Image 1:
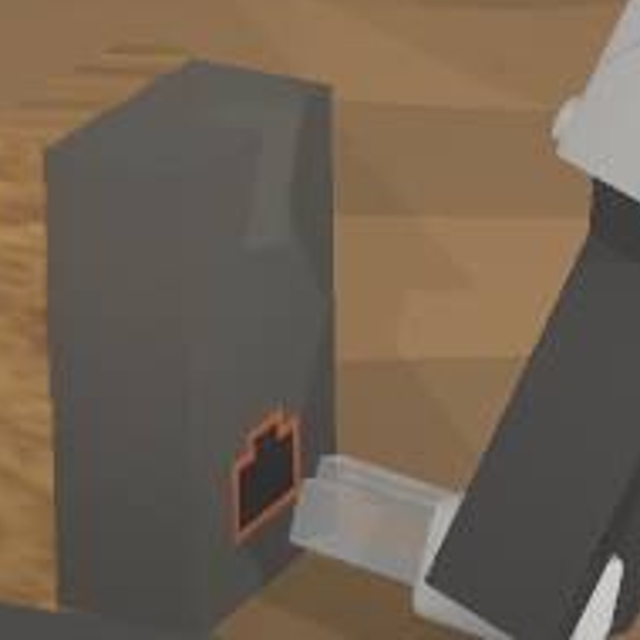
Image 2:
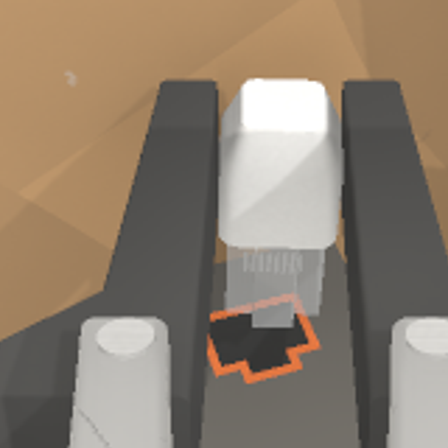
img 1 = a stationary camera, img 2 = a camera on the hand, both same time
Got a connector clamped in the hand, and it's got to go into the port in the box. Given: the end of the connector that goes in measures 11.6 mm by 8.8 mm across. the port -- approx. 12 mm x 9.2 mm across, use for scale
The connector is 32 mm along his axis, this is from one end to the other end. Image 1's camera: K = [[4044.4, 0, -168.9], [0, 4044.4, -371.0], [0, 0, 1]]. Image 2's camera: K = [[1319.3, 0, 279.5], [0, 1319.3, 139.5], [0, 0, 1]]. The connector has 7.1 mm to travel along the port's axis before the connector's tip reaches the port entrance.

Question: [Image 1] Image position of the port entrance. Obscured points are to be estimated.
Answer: [266, 479]

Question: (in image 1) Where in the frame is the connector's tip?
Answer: [317, 506]

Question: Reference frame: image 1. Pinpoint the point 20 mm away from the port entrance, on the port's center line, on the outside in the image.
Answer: [436, 523]

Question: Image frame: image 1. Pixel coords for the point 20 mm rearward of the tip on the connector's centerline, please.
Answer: [490, 565]

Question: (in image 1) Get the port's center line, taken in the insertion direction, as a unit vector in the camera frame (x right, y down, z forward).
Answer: [-0.82, -0.11, 0.56]

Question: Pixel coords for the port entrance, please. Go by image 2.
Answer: [257, 333]

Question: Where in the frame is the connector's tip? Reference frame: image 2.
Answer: [272, 294]

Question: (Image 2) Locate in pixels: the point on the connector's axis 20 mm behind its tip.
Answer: [279, 182]

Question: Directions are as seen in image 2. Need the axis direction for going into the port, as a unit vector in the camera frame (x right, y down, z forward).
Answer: [-0.08, 0.67, 0.74]

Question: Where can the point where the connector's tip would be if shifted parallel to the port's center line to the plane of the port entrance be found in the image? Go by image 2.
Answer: [268, 326]

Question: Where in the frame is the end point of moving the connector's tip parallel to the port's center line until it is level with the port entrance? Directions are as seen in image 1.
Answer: [258, 490]

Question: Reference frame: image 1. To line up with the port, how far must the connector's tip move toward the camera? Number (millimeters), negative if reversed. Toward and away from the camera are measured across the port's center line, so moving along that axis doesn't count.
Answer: -1

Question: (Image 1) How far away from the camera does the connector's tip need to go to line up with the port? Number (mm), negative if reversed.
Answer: 1

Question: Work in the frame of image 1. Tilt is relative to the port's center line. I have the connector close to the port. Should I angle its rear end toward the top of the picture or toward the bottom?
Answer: Top

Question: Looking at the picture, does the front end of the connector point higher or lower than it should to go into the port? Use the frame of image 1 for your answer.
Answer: higher

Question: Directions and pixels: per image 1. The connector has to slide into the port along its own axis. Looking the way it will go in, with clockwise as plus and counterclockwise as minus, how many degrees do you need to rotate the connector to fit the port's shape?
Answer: -20°

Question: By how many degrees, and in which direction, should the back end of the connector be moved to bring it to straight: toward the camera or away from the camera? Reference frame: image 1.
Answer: 2°, toward the camera

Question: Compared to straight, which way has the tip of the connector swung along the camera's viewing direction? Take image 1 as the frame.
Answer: Toward the camera
